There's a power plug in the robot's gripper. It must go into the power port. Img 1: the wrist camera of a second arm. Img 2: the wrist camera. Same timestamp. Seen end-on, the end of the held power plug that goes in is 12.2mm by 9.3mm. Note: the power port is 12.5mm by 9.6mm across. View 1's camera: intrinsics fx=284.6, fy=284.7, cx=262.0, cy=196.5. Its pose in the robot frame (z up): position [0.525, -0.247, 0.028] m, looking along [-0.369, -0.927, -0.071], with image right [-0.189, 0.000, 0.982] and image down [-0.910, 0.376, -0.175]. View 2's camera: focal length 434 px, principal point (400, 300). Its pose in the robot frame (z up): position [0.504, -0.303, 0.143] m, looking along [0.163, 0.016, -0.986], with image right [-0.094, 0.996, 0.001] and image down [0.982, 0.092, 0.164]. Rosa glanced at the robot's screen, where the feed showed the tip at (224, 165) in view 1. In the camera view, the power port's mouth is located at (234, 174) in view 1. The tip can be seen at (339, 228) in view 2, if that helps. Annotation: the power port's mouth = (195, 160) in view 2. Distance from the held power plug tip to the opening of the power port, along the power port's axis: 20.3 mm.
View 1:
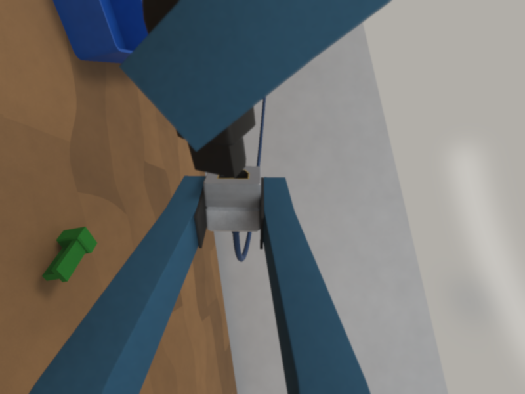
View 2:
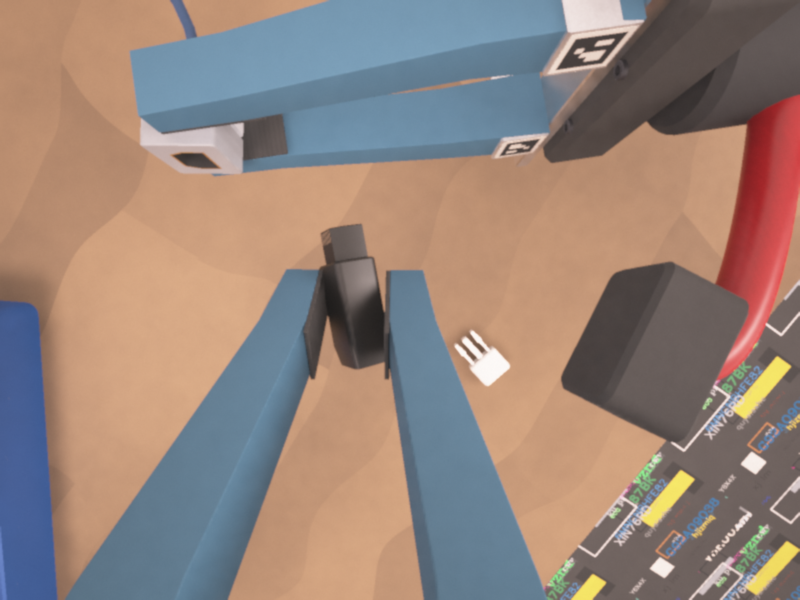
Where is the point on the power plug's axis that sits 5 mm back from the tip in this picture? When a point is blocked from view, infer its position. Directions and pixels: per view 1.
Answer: (220, 148)
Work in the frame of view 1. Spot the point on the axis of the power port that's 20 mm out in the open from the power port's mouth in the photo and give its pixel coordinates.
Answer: (232, 127)
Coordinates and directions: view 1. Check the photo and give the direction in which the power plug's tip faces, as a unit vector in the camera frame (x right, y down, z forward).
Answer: [0.09, 0.79, 0.61]
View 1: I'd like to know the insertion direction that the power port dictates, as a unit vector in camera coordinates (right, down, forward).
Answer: [-0.02, 0.89, 0.45]
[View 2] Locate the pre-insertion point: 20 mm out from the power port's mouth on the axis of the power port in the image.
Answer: (193, 227)
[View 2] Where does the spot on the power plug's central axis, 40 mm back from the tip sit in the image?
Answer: (364, 361)
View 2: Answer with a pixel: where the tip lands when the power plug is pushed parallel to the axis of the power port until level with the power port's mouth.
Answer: (340, 160)
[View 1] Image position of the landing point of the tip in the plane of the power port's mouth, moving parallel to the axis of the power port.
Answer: (226, 229)
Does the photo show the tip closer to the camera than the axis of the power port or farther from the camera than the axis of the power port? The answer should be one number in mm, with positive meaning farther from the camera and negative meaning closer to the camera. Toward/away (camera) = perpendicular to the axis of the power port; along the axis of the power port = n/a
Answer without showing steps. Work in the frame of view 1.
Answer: -43.0
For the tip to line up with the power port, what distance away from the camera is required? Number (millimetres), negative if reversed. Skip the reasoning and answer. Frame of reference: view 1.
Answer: 43.0
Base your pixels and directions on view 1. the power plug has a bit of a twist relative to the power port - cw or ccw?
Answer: cw
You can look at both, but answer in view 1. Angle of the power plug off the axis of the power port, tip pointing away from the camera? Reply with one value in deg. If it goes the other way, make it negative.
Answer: 9.8
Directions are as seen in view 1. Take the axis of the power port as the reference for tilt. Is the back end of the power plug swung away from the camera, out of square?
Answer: No
